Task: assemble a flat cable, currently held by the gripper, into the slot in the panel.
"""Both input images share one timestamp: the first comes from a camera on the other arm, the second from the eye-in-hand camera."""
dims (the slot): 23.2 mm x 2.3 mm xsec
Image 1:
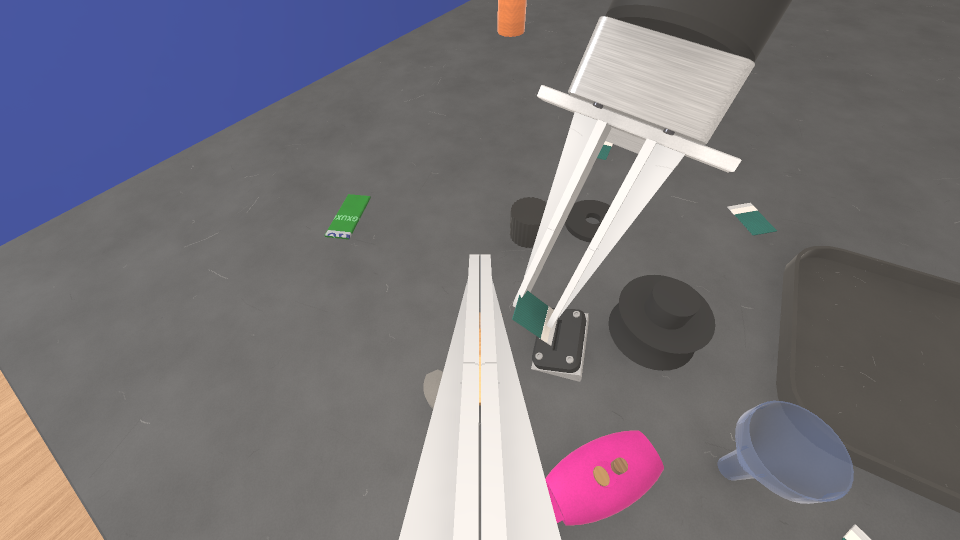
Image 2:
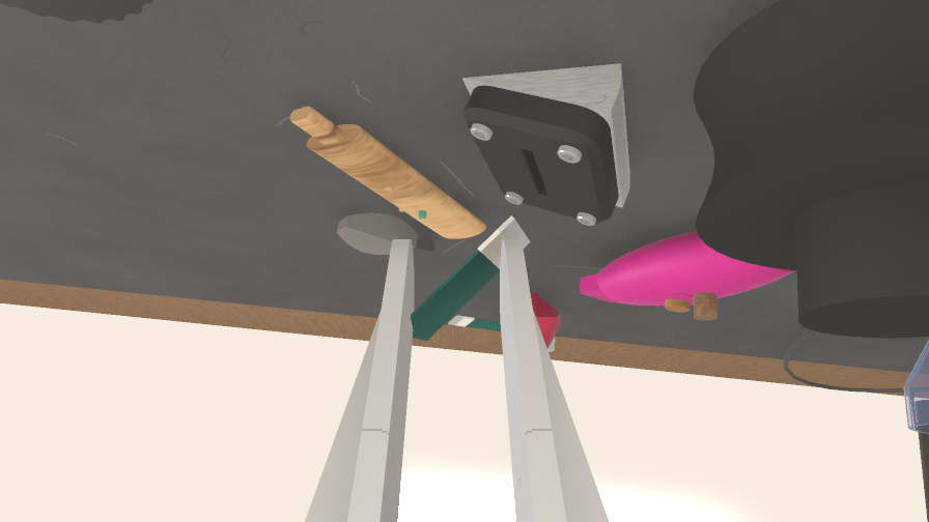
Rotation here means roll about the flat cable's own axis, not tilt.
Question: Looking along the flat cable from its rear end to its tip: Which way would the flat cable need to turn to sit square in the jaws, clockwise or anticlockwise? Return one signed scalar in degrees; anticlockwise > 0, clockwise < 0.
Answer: -22
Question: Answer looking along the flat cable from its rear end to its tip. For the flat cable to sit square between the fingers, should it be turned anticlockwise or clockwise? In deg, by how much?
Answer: 22° clockwise
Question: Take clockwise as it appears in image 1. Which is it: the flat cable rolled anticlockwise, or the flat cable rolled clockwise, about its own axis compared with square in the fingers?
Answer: anticlockwise
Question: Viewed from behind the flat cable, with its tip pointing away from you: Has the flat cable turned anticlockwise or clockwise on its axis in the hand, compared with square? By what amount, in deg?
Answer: 22° anticlockwise
